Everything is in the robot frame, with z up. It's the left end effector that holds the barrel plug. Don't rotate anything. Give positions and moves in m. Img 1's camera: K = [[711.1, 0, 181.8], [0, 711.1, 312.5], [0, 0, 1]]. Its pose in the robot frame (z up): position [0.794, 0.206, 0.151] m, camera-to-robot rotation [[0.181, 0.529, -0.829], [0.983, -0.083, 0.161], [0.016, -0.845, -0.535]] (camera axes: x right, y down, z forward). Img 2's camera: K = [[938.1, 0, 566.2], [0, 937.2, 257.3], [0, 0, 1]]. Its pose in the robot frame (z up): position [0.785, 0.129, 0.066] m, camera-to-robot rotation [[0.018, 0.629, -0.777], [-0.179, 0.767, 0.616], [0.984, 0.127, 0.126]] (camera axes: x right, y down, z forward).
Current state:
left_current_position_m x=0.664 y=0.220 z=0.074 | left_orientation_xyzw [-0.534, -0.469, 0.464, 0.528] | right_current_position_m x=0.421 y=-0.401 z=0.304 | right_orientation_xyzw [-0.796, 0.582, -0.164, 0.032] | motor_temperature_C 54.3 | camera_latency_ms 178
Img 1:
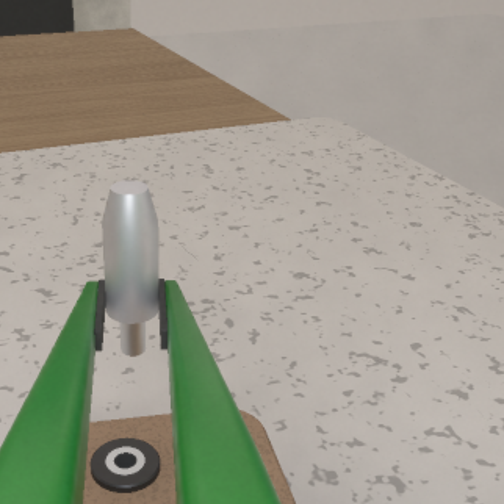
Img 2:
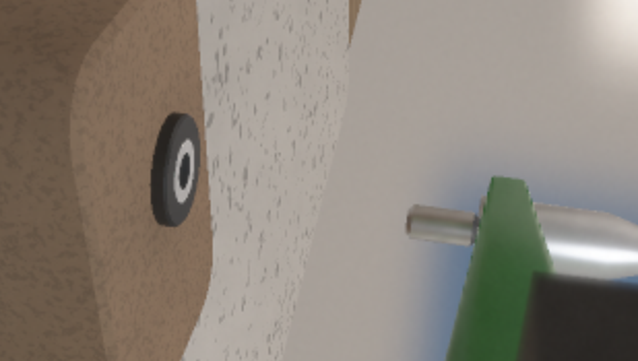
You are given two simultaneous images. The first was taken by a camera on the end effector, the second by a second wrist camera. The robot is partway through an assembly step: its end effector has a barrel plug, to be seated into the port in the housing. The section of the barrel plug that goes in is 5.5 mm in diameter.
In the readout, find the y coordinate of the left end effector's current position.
0.220
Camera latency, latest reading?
178 ms
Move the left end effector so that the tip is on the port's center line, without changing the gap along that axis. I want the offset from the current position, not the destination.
x=-0.002 y=-0.003 z=0.000
